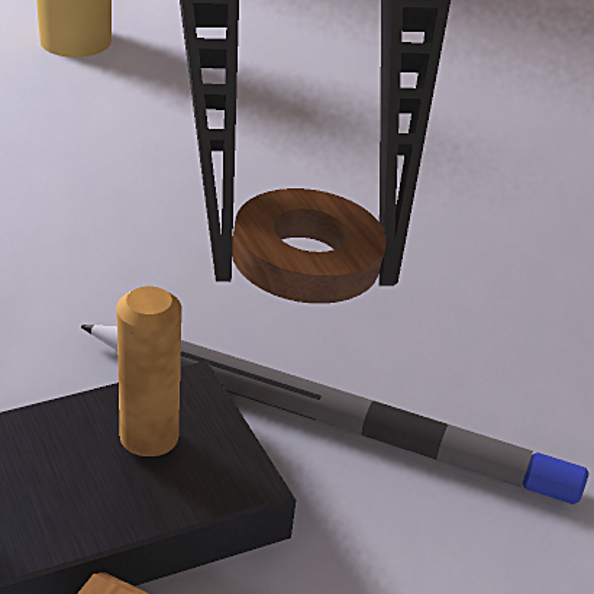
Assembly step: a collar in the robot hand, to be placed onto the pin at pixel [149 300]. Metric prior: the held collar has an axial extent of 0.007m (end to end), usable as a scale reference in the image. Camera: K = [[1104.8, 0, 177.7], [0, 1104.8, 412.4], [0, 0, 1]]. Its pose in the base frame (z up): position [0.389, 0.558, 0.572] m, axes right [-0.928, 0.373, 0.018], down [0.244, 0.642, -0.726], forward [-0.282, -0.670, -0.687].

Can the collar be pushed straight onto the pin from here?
No. Swing the collar's tail end 3.8 deg left, pivoting on its leading end. Shift the collar 30.8 mm left and 6.3 mm toward the camera. Then guide it straight on.
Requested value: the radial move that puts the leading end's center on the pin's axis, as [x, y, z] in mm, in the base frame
[30.4, -7.7, 0.0]
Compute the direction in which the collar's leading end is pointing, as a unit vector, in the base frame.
[0.06, -0.03, -1.00]
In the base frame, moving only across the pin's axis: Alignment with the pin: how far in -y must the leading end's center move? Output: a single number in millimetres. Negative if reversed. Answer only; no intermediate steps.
7.7
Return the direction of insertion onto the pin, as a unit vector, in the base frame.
[0.00, 0.00, -1.00]
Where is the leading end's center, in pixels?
x=304, y=258
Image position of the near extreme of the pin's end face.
x=147, y=314
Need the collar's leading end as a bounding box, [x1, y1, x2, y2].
[231, 216, 378, 304]
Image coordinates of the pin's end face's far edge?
x=151, y=286
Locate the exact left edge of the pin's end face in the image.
x=126, y=298
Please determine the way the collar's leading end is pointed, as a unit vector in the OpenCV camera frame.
[-0.08, 0.72, 0.69]
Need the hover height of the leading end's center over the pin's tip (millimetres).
7.8 mm
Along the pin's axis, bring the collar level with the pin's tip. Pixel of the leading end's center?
x=301, y=289
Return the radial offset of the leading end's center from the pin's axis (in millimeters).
31.4 mm
